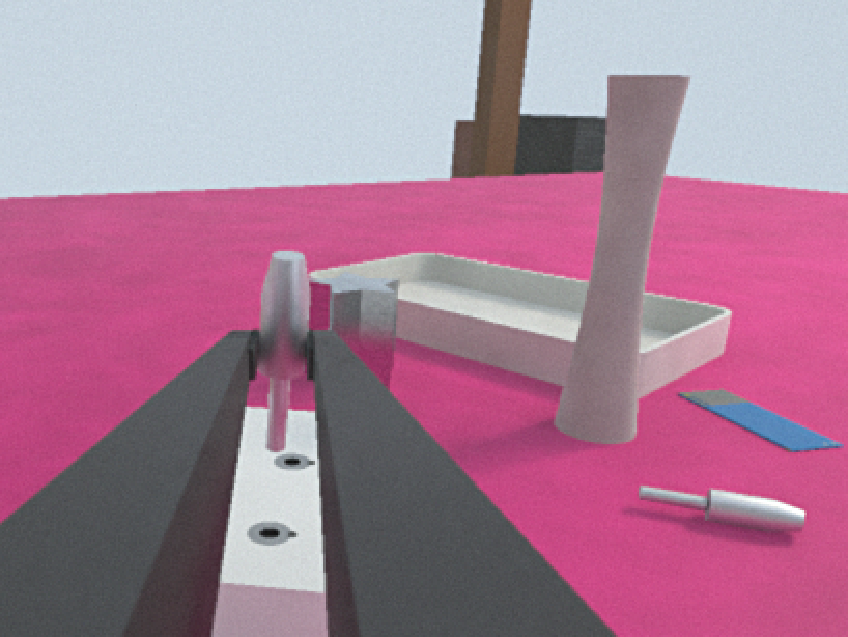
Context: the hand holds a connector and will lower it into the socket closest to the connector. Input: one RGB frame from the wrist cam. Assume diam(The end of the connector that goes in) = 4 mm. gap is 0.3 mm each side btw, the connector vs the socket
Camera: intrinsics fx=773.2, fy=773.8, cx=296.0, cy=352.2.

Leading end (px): [275, 449]
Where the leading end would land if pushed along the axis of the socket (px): [273, 548]
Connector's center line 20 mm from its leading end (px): [281, 359]
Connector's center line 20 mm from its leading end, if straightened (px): [277, 355]
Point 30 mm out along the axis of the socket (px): [271, 405]
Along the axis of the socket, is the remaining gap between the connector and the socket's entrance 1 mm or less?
No
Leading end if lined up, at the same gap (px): [270, 436]
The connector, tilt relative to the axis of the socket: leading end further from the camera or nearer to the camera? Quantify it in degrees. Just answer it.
6 degrees further
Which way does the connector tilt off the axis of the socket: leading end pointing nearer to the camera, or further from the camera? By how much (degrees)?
6 degrees further
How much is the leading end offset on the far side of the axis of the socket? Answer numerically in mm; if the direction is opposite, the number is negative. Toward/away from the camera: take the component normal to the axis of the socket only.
-6.1
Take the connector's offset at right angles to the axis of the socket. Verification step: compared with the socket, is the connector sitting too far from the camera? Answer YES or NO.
NO
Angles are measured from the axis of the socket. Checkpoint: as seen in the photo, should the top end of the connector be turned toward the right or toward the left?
left
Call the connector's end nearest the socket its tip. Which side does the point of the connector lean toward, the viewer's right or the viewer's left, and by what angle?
The viewer's left, 2°
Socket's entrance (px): [269, 533]
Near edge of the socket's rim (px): [269, 538]
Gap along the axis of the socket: 23.0 mm
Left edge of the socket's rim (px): [259, 533]
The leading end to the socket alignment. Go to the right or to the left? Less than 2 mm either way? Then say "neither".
neither
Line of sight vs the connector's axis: 59 degrees
